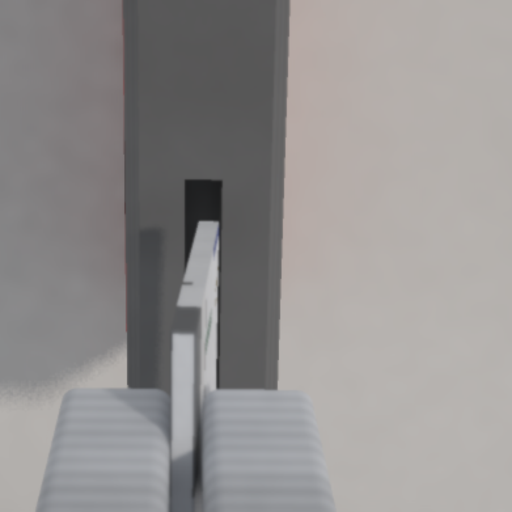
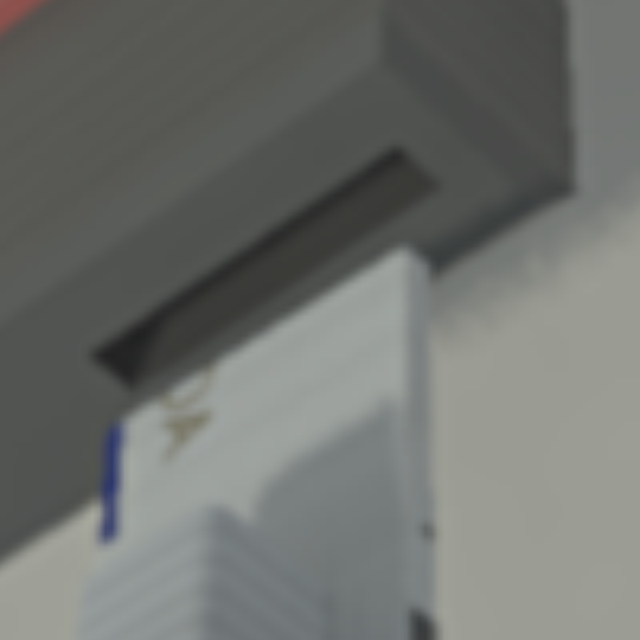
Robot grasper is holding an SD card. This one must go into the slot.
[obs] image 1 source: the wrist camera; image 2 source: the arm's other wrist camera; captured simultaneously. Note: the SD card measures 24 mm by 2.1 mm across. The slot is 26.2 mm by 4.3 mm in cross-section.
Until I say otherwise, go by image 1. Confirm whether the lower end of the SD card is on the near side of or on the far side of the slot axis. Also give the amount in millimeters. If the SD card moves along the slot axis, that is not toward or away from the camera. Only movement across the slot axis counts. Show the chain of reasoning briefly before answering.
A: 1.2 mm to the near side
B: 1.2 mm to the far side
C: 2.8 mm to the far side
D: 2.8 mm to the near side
Image 1: leading end at (207, 326), slot at (202, 287)
Image 2: leading end at (263, 348), slot at (260, 272)
Let g be the gap along the axis, d the offset away from image 1's camera, and s the offset to the right in image 1
s ≈ 0.4 mm
In image 1 it looks 4.2 mm out along the axis: 0.37 g + 0.93 d = 4.2
In image 2 it looks 4.5 mm out along the axis: 0.65 g - 0.56 d - 0.51 s = 4.5
Solving: g = 8.3 mm, d = 1.2 mm
Answer: B

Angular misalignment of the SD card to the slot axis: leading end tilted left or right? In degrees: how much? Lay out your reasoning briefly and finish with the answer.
Leading end at (207, 326)
30 mm back along its center line: (184, 457)
If it were straight, that would be at (212, 471)
The difference has a component of 27.7 px left
At about 11.97 px/mm, that's 27.7 / 11.97 = 2.3 mm
Its tail end leans asin(2.3 / 30) = 4° that way, so its leading end points right
Answer: 4 degrees right

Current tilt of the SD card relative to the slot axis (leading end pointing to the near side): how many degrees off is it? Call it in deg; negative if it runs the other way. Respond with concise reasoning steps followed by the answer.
Leading end at (207, 326)
30 mm back along its center line: (184, 457)
If it were straight, that would be at (212, 471)
The difference has a component of 13.2 px to the near side
At about 10.62 px/mm, that's 13.2 / 10.62 = 1.2 mm
Its tail end leans asin(1.2 / 30) = 2° that way, so its leading end points to the far side
Answer: -2

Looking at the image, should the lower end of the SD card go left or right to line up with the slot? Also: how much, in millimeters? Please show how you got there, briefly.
Leading end at (207, 326), slot at (202, 287)
Gap along the axis ≈ 8.3 mm
Pushed straight in, it lands at (206, 297)
Its miss has a component of 3.8 px right
Scale that way ≈ 8.59 px/mm
Offset = 3.8 / 8.59 = 0.4 mm
Answer: 0.4 mm left
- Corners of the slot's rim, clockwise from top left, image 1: (184, 179), (222, 179), (219, 389), (183, 389)
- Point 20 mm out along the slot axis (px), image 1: (204, 362)
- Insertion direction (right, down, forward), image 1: [0.01, -0.29, 0.96]
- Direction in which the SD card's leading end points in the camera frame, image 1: [0.08, -0.25, 0.96]
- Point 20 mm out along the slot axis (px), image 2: (244, 501)
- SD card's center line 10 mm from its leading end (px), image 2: (260, 476)
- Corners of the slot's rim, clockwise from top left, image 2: (86, 355), (397, 144), (443, 186), (133, 392)
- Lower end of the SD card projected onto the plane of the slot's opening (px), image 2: (270, 258)

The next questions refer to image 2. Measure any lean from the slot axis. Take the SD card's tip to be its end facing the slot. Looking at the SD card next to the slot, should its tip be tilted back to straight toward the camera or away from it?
Its tip should be tilted back away from the camera.
